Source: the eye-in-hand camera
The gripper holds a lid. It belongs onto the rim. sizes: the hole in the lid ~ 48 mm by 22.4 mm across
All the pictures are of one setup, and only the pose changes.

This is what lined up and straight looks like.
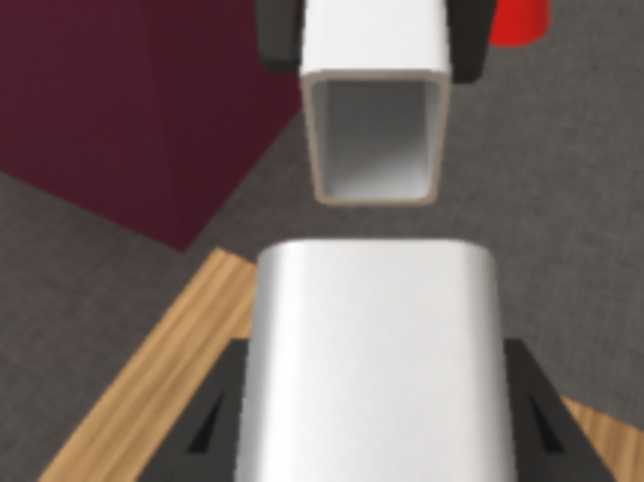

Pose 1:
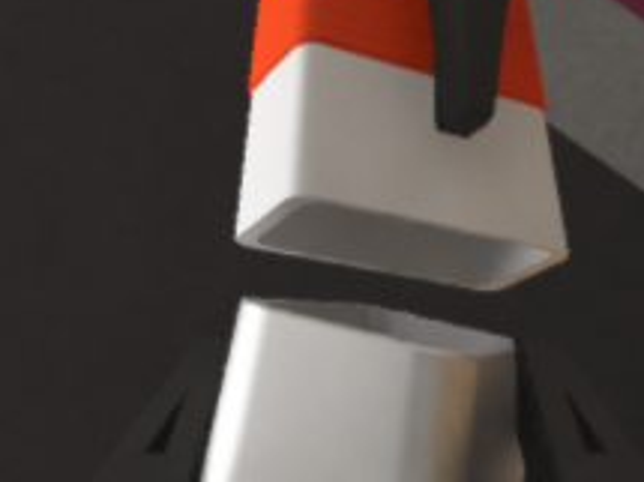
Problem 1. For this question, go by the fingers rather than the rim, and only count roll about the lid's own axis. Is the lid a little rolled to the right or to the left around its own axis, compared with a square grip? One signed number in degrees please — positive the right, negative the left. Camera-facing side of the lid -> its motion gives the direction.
-17
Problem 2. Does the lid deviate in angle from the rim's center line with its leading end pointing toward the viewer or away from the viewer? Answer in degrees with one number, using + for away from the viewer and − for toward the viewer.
-17

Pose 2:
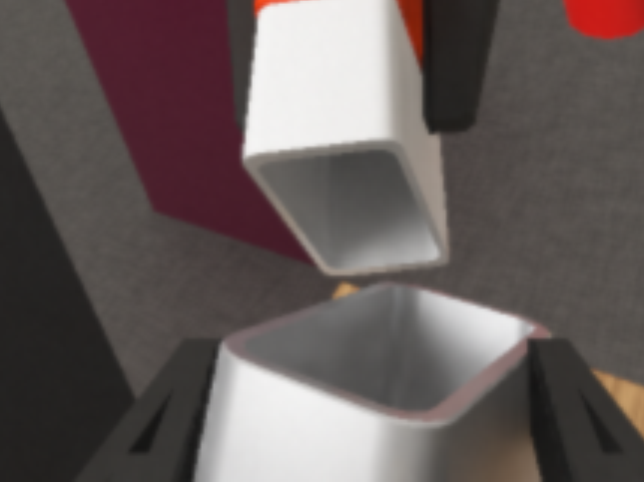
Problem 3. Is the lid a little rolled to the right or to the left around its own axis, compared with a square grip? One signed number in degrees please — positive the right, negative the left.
-25
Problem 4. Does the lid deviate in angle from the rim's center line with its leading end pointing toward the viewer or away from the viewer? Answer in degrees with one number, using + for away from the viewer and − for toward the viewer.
-28

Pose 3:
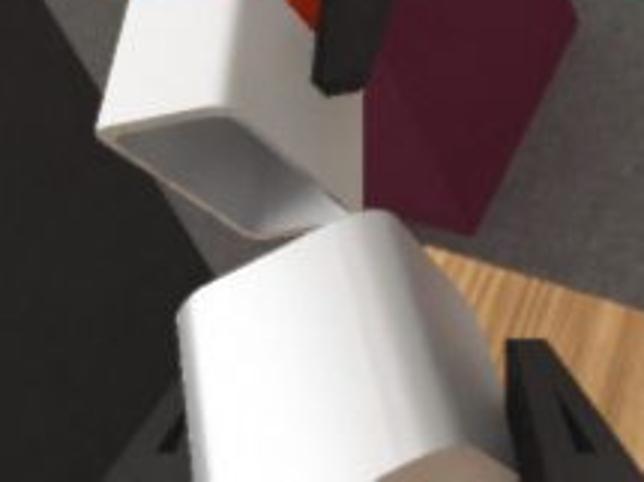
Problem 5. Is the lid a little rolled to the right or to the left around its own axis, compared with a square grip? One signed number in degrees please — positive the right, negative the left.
-19
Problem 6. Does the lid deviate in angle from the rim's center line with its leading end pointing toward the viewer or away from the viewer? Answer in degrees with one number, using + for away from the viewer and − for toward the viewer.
7
